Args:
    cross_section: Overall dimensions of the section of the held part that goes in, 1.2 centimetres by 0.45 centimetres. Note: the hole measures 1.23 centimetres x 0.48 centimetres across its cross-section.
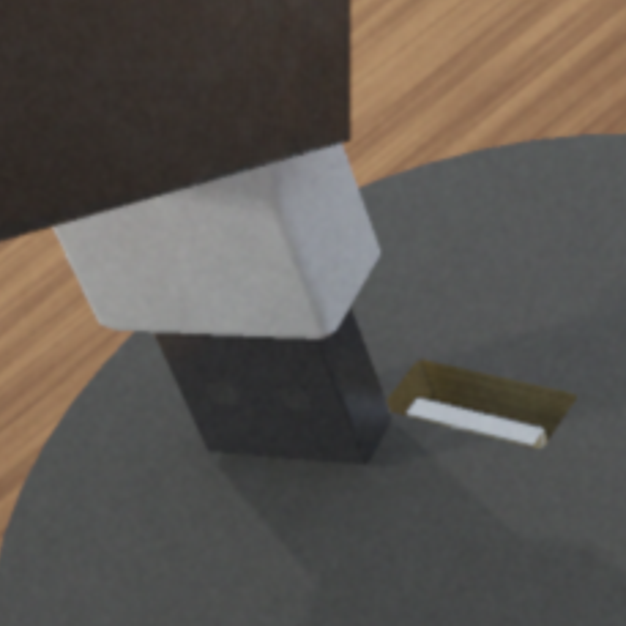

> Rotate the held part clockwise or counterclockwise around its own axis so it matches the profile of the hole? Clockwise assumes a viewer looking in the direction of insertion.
clockwise

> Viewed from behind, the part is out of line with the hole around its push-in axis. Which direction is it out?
Counterclockwise

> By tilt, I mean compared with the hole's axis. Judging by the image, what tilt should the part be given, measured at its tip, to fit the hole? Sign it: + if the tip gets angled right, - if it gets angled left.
2.1°

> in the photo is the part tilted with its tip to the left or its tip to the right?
left

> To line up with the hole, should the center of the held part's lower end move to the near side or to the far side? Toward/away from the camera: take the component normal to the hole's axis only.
near side

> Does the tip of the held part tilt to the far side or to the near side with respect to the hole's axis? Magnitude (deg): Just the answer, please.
near side, 1.7°

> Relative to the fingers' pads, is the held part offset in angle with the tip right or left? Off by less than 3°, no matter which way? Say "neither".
neither
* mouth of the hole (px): (477, 402)
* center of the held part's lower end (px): (299, 436)
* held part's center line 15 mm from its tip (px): (224, 255)
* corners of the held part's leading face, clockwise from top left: (235, 407), (395, 418), (369, 467), (206, 454)
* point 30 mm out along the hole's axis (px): (323, 8)
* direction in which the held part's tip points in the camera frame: [0.30, 0.79, 0.54]

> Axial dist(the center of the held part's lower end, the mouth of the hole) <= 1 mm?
yes
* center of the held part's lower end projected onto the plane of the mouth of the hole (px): (301, 439)
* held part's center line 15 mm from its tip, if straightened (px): (216, 262)
